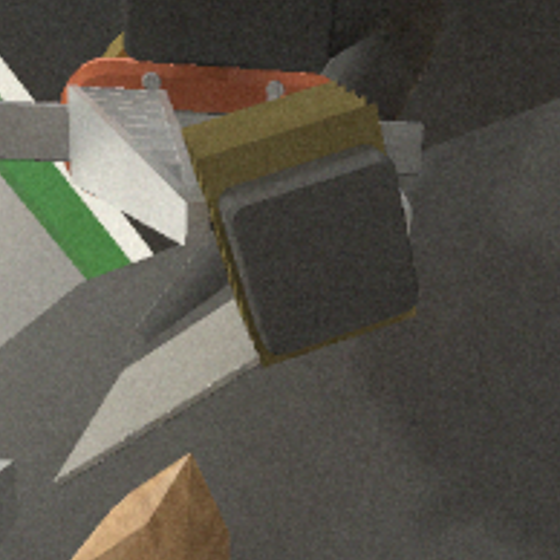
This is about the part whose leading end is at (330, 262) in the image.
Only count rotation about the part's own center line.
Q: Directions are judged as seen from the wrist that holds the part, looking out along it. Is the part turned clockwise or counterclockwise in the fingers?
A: Clockwise

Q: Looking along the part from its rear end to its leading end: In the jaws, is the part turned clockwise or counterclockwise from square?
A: Clockwise
